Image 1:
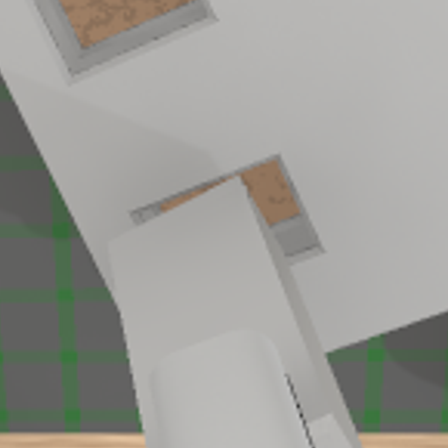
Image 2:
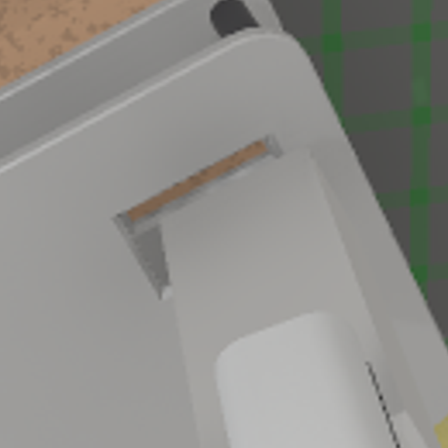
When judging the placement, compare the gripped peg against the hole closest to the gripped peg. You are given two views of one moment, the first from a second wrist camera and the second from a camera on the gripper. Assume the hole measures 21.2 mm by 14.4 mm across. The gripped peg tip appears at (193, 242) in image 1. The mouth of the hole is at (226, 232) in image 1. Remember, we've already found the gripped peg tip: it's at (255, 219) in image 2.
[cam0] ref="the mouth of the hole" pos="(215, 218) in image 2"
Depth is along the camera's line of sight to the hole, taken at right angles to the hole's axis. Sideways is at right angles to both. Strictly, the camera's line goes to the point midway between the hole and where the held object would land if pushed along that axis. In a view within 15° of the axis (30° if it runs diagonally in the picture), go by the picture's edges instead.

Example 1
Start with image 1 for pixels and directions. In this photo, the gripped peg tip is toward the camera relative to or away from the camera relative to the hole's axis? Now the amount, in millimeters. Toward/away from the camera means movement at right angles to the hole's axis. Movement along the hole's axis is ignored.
away, 1.1 mm
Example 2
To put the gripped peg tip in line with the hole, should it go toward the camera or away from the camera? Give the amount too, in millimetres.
toward, 1.1 mm
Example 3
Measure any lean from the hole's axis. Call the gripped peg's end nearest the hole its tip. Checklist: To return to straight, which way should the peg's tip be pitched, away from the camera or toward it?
The tip should be pitched 6.2° away from the camera.
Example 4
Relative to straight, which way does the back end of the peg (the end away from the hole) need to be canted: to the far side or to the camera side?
Camera side
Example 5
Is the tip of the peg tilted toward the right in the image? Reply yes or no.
no
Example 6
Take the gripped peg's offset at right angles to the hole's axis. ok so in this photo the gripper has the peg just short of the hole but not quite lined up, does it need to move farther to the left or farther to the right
farther to the right
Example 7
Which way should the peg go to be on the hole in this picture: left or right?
right
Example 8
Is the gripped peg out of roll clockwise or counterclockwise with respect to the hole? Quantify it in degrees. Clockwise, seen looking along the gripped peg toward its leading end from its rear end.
counterclockwise, 3.2 degrees
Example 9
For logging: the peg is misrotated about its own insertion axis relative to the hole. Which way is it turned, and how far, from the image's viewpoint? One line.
counterclockwise 3.2 degrees
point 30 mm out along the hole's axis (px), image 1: (220, 321)
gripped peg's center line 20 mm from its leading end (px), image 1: (215, 316)
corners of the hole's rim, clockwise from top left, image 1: (137, 215), (275, 161), (316, 249), (179, 300)
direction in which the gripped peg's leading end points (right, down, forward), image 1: [0.01, -0.43, 0.90]
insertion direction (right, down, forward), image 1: [0.21, -0.32, 0.93]
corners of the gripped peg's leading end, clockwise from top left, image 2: (170, 217), (299, 151), (340, 221), (213, 284)
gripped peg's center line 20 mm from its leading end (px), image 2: (279, 302)
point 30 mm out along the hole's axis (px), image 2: (295, 368)
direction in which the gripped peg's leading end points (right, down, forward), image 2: [0.01, -0.43, 0.90]
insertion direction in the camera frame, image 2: [-0.18, -0.51, 0.84]
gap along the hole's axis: 2.4 mm
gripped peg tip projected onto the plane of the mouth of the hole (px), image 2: (249, 209)
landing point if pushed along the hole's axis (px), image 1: (194, 236)
